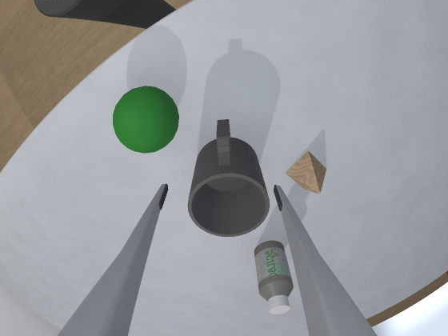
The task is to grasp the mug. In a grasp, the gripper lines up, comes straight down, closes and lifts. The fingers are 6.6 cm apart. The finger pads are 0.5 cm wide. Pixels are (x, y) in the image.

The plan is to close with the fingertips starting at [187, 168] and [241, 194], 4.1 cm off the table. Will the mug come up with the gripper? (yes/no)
yes
